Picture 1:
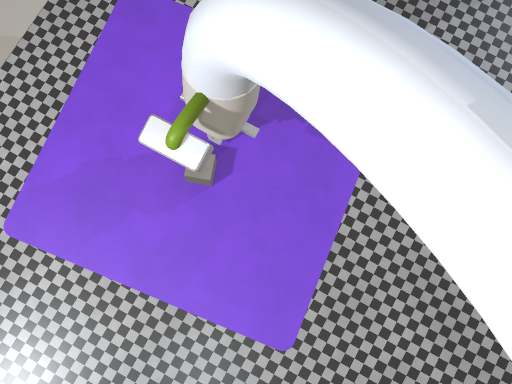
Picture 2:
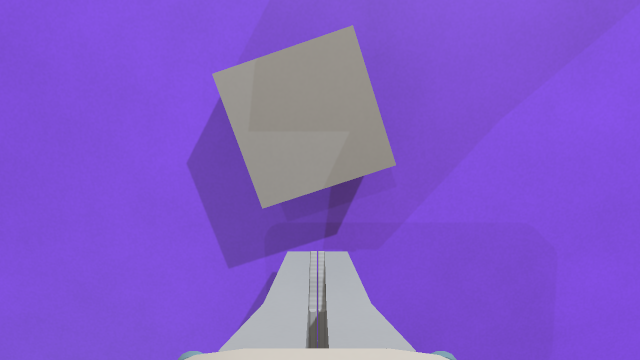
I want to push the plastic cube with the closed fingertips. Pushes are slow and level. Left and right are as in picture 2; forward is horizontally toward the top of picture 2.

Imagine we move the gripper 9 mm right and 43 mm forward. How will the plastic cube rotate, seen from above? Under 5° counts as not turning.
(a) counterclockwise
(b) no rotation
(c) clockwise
a

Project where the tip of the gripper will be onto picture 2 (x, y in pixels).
(357, 107)

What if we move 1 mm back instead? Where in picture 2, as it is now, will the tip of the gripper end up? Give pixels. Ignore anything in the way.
(317, 284)
